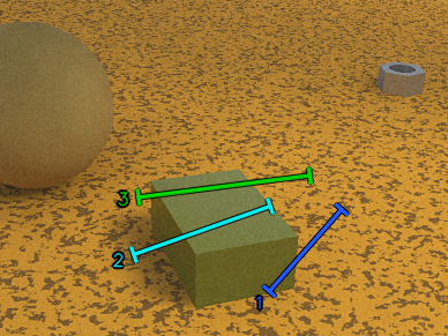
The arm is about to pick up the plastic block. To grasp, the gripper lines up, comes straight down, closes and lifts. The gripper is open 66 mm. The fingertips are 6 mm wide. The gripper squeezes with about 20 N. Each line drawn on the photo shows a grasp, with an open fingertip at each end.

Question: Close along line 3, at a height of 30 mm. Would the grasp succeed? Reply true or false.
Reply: false
